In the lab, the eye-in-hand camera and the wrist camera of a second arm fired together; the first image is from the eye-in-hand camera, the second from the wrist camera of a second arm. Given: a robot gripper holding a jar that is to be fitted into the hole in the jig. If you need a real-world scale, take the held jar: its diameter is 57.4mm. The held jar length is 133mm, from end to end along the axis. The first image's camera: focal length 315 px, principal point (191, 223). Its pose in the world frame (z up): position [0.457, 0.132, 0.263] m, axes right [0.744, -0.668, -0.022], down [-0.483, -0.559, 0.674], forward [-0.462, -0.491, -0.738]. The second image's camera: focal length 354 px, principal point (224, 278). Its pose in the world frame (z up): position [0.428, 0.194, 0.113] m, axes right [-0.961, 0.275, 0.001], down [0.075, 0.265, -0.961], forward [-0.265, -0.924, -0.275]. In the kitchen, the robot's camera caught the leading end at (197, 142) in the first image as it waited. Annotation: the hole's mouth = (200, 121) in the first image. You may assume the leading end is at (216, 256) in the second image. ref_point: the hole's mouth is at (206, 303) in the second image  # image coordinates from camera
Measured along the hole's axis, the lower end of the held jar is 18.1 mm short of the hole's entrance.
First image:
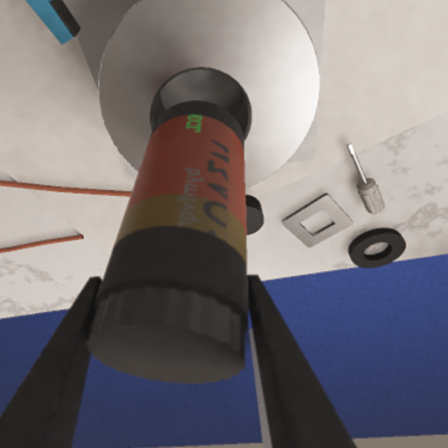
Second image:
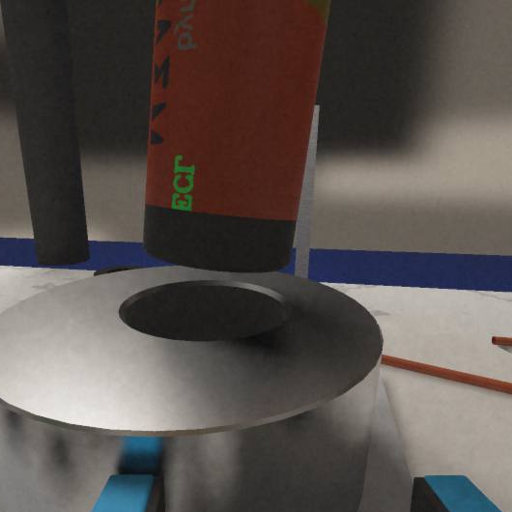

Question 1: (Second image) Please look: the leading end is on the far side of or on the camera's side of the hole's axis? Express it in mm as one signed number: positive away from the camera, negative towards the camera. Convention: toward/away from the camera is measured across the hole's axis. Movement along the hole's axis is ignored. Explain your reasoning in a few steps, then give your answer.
The second image: leading end at (216, 256), hole at (206, 303)
The first image: leading end at (197, 142), hole at (200, 121)
Let g be the gap along the axis, d the offset away from the second image's camera, and s the offset to the right in the second image
s ≈ 4.4 mm
In the second image it looks 18.4 mm out along the axis: 0.94 g + 0.34 d - 0.01 s = 18.4
In the first image it looks 12.7 mm out along the axis: 0.41 g + 0.81 d + 0.41 s = 12.7
Solving: g = 18.1 mm, d = 4.3 mm
Answer: 4.3
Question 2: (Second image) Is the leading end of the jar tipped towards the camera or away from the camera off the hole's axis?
Towards
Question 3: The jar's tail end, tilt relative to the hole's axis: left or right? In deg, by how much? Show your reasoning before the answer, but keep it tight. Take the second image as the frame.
Leading end at (216, 256)
50 mm back along its center line: (230, 121)
If it were straight, that would be at (216, 119)
The difference has a component of 15.1 px right
At about 2.78 px/mm, that's 15.1 / 2.78 = 5.4 mm
Its tail end leans asin(5.4 / 50) = 6° that way, so its leading end points left
Answer: Right, 6 degrees
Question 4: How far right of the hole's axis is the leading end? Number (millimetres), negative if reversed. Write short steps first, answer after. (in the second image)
Leading end at (216, 256), hole at (206, 303)
Gap along the axis ≈ 18.1 mm
Pushed straight in, it lands at (216, 300)
Its miss has a component of 10.8 px right
Scale that way ≈ 2.48 px/mm
Offset = 10.8 / 2.48 = 4.4 mm
Answer: 4.4
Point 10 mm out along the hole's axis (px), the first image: (200, 128)
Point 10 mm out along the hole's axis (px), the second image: (205, 279)
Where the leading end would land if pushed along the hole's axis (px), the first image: (197, 129)
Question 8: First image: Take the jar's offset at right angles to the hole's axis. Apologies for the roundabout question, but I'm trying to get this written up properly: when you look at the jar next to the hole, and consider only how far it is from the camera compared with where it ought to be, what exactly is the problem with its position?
It's too far from the camera
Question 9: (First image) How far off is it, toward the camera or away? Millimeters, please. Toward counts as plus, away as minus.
-5.7 mm
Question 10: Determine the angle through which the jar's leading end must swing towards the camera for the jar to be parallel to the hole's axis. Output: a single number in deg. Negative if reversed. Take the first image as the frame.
-5
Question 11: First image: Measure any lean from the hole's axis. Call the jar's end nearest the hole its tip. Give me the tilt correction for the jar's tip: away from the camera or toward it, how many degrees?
Away from the camera, 5°
